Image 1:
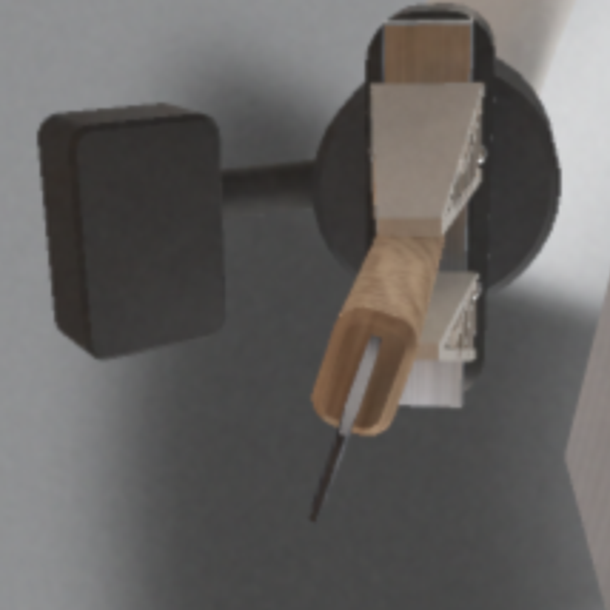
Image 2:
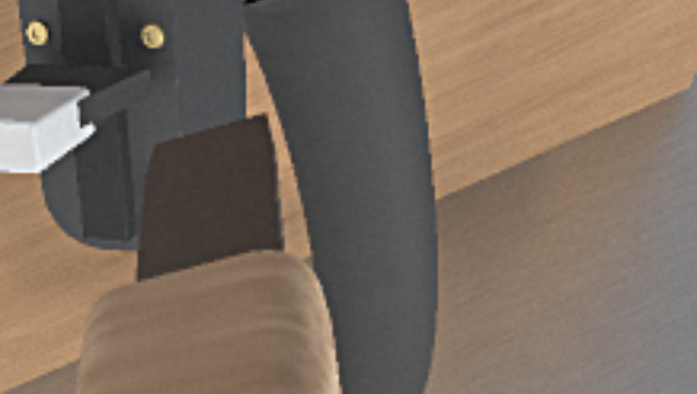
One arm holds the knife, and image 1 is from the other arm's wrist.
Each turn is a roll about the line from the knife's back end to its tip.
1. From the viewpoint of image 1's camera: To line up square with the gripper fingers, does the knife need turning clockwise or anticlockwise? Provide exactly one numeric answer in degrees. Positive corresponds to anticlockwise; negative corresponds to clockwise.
18.3
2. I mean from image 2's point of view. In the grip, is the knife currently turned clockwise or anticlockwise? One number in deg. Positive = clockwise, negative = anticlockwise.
-18.3
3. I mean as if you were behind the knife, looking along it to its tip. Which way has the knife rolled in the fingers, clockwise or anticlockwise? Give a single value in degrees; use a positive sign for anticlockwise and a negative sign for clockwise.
18.3
